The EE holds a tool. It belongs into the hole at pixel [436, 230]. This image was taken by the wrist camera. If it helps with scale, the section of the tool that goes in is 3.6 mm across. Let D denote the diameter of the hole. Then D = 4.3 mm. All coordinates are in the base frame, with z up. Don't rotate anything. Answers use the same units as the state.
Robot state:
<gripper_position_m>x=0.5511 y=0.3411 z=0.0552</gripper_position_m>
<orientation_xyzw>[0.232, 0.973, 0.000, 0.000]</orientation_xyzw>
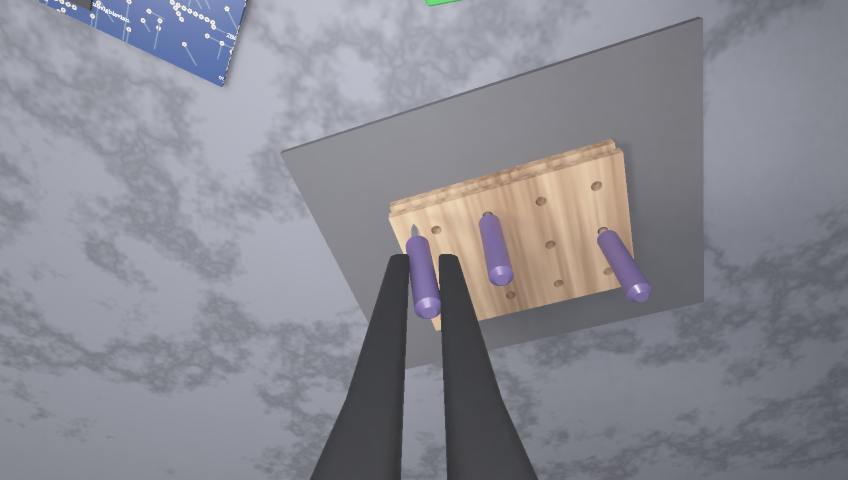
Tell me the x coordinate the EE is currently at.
0.5511 m

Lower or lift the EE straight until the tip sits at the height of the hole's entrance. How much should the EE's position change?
x=0.0000 y=0.0000 z=-0.0102
